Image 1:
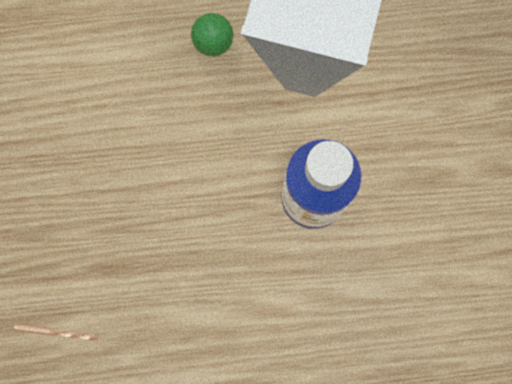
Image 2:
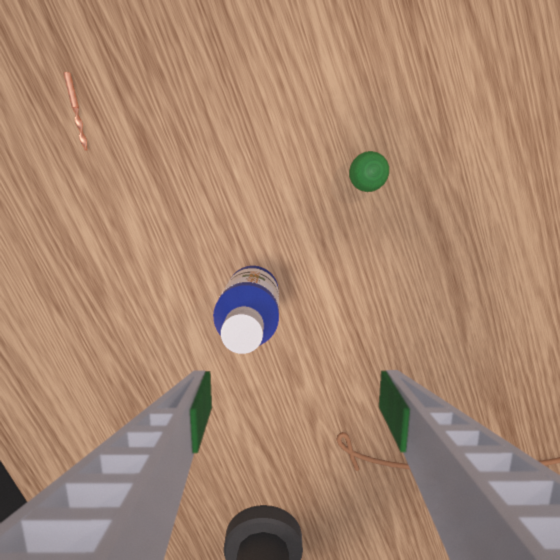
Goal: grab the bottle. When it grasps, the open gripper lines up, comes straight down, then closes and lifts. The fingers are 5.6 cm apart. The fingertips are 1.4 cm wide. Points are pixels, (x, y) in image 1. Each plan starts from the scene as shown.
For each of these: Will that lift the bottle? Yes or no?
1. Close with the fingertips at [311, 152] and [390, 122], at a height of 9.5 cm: No
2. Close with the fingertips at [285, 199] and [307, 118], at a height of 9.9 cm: No
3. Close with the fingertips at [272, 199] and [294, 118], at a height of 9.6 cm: No
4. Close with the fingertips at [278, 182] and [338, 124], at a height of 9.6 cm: No
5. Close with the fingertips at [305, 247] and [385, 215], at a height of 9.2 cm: No
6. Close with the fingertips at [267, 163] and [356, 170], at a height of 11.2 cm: Yes
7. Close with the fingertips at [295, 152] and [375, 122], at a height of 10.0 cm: No
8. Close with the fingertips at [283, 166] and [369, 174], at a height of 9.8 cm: Yes
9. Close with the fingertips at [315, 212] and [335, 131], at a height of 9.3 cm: Yes
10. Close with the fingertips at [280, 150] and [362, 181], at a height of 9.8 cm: Yes
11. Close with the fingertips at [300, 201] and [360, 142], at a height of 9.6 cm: Yes
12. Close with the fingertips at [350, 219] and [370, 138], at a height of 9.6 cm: No
